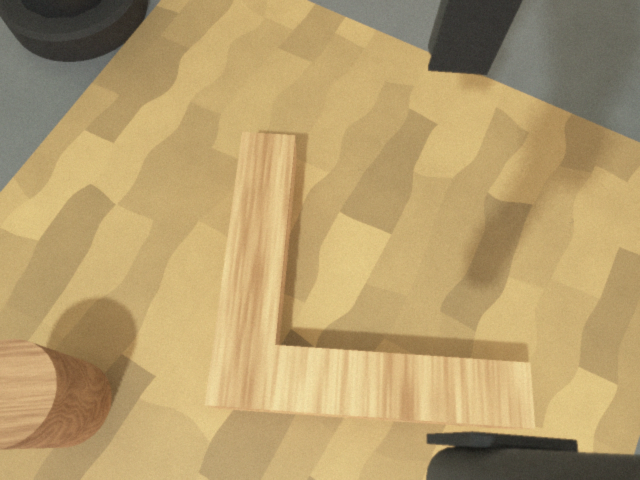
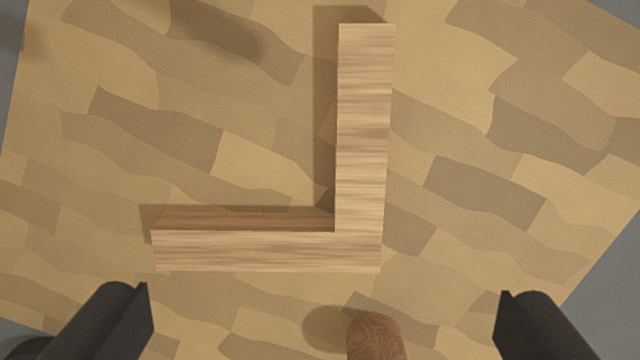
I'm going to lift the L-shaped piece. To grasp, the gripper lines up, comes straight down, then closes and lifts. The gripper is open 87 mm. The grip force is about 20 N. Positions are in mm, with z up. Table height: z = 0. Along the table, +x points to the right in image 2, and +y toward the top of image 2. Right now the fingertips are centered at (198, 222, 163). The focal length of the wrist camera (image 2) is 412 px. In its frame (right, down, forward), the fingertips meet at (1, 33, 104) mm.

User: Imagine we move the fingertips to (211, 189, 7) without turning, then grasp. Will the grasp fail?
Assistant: No

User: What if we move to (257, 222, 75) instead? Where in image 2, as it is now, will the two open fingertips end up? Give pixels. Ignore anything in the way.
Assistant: (360, 182) and (554, 186)

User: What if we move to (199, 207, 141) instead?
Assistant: (190, 302) and (466, 308)
